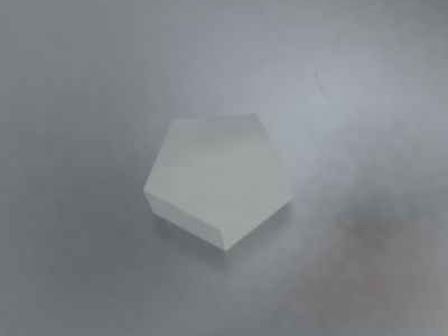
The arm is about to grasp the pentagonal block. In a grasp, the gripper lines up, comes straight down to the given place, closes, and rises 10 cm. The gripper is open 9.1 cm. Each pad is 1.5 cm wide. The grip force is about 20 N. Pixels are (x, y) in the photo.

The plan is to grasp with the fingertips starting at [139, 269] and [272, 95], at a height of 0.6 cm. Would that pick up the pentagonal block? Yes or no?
Yes
